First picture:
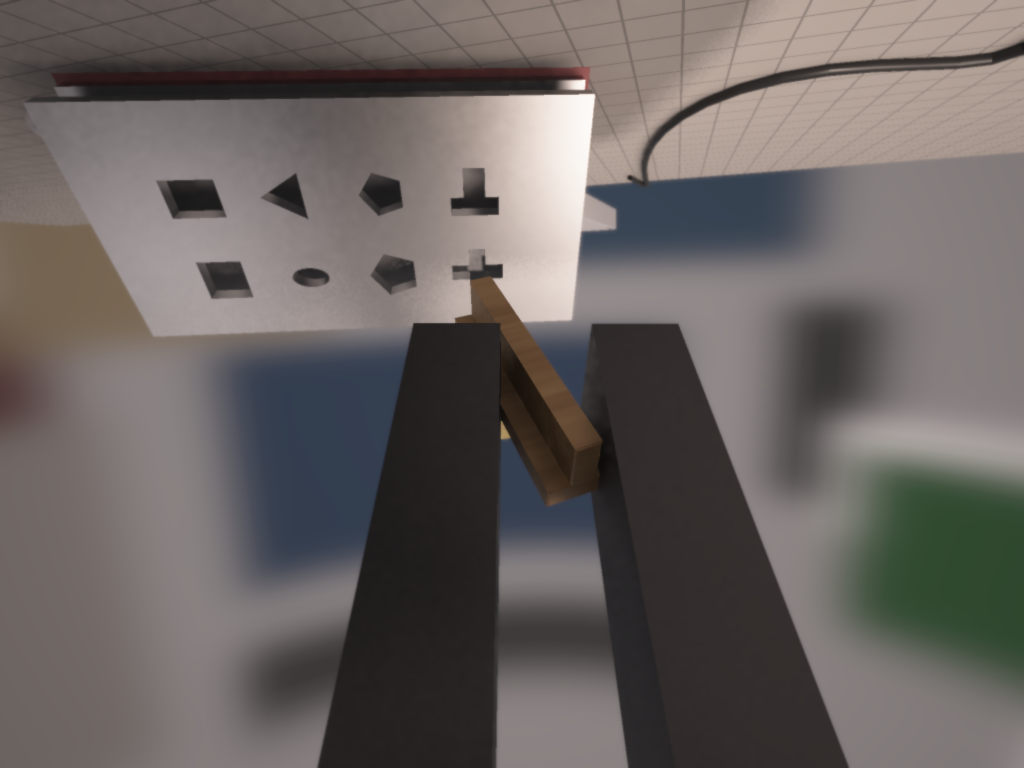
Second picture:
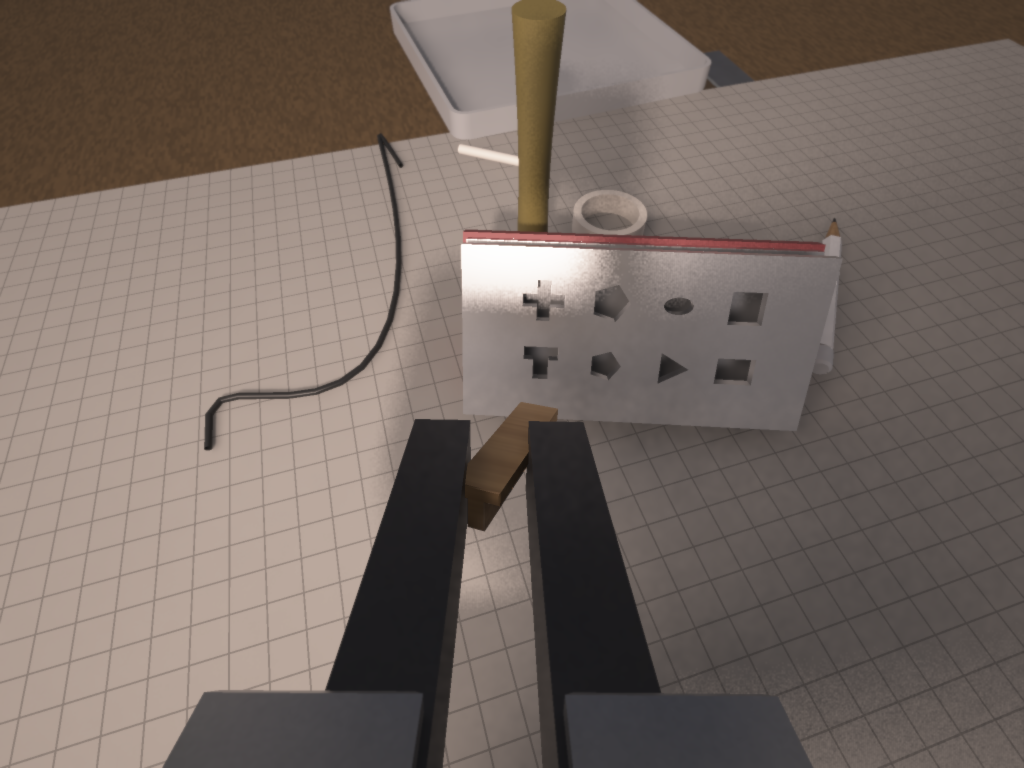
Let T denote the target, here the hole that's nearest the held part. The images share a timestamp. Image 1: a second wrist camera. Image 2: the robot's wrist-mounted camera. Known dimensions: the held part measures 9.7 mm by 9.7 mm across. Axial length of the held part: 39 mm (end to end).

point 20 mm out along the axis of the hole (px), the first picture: [476, 234]
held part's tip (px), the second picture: [538, 422]

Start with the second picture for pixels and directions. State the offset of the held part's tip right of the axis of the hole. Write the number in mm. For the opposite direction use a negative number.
0.0

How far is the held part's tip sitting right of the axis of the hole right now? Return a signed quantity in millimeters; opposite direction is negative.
0.0

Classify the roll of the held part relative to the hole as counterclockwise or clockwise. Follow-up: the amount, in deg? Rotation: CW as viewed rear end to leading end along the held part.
0°
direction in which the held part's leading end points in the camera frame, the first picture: [-0.37, -0.63, 0.68]

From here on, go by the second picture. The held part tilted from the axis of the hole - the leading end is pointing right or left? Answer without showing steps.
right

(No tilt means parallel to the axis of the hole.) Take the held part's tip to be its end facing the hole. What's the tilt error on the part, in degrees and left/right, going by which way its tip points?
17° right
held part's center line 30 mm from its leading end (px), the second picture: [493, 485]
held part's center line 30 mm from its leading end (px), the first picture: [555, 423]

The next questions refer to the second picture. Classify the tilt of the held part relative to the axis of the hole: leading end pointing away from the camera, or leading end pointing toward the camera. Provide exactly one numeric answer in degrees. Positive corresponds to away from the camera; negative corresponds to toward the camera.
0
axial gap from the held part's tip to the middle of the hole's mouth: 42.8 mm

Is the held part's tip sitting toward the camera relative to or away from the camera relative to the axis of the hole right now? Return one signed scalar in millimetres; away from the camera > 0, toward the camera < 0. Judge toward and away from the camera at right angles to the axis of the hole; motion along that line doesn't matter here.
-0.7

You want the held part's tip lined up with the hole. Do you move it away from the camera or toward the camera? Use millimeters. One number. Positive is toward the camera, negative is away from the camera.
-0.7
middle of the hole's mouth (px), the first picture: [474, 192]
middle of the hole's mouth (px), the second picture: [540, 363]
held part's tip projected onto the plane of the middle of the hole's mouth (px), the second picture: [540, 361]
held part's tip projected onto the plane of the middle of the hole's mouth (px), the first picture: [474, 195]
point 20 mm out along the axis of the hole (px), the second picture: [539, 388]
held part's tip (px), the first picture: [481, 302]
